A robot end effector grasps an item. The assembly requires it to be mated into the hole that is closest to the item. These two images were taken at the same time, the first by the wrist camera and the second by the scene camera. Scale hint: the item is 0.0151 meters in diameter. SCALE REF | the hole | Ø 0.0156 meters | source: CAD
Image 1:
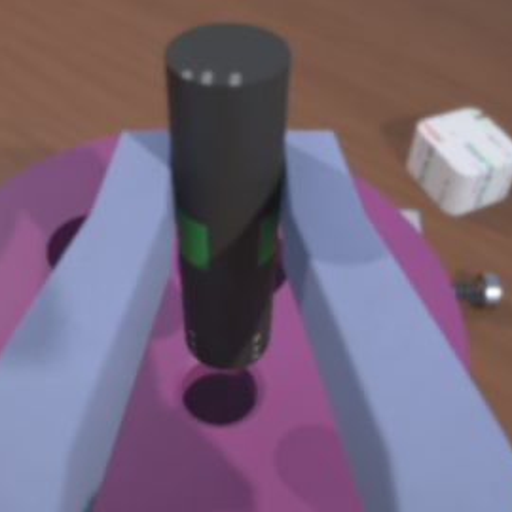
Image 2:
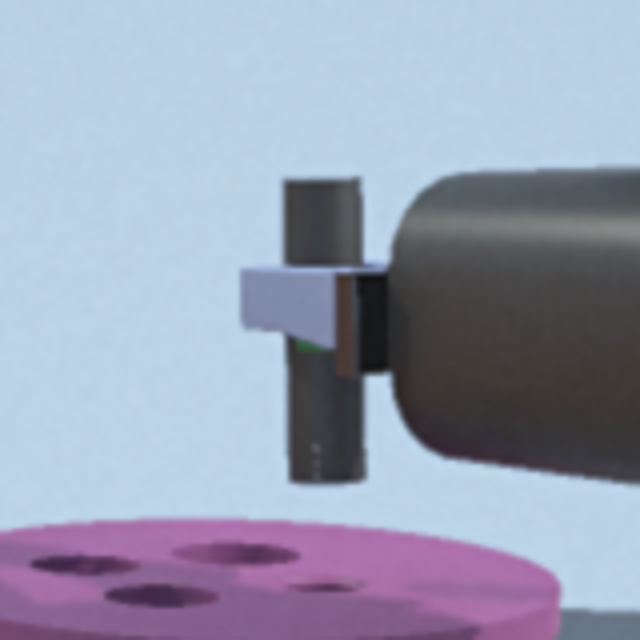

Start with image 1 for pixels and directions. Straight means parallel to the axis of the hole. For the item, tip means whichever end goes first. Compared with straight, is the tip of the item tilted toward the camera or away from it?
The tip is tilted 3° toward the camera.
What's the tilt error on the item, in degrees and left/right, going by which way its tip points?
2° right
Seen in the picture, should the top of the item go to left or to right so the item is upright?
right
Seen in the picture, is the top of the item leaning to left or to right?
left
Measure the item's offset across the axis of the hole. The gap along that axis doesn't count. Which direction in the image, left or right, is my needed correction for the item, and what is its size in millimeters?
Left, 1 mm
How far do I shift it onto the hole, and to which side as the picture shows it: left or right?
1 mm to the left
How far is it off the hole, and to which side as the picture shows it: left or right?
1 mm to the right
